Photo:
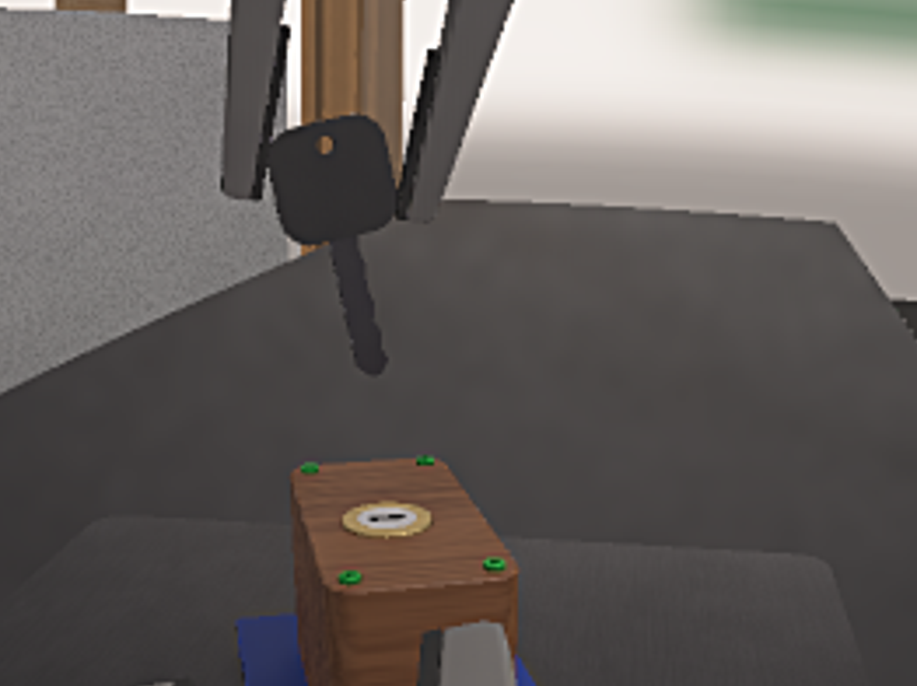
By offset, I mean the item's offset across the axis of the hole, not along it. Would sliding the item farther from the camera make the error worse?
Yes

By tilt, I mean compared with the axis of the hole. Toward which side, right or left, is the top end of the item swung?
left

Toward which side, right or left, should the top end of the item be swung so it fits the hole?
right

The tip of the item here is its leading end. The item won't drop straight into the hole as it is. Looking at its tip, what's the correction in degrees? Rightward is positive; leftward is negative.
-12°

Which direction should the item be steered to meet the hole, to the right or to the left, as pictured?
It should be steered to the right.
